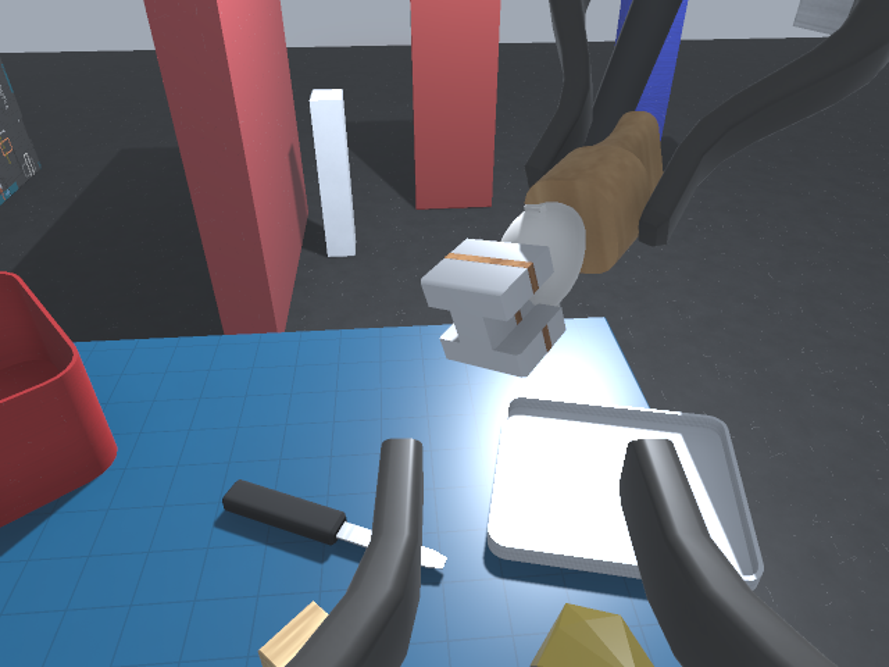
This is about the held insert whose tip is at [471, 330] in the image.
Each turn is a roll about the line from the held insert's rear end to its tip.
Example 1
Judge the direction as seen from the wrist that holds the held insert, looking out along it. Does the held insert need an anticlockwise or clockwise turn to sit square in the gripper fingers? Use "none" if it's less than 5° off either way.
anticlockwise
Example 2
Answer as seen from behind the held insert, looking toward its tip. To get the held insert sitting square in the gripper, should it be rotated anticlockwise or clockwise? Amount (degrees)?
anticlockwise, 20.3°
